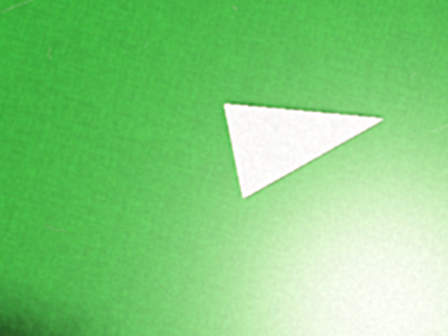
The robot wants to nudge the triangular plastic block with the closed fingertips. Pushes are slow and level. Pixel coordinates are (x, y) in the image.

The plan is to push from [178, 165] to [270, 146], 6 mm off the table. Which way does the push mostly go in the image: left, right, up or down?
right

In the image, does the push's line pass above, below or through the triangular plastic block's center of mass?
Through it

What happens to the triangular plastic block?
It slides along with almost no turn.
